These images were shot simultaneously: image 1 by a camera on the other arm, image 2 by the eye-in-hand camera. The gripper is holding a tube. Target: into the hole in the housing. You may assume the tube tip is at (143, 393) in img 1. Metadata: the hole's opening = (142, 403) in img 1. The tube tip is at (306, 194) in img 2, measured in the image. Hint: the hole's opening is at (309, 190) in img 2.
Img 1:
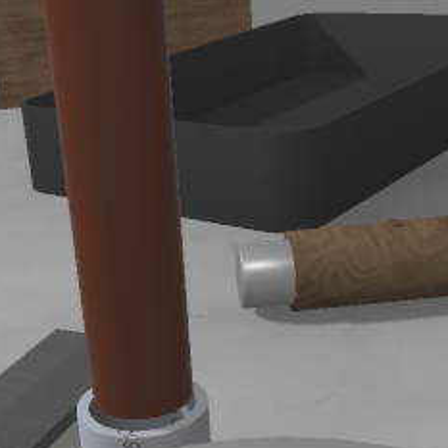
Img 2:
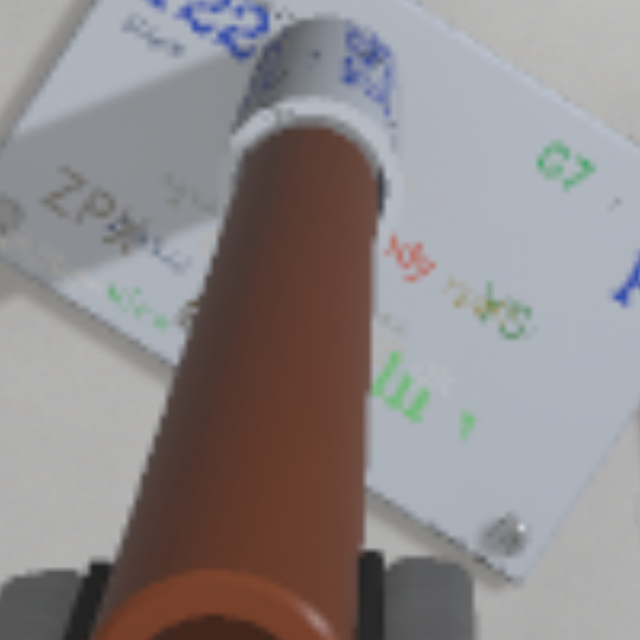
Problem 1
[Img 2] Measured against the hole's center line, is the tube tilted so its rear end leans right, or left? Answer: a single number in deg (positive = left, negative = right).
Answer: +0.1
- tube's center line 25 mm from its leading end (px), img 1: (127, 233)
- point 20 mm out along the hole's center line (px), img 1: (129, 278)
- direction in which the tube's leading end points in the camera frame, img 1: [0.08, 0.88, 0.46]
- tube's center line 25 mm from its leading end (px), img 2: (294, 261)
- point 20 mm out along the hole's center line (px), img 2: (301, 241)
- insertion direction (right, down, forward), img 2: [-0.01, -0.05, 1.00]
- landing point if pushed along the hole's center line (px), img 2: (307, 191)
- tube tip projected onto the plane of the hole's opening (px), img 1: (144, 403)
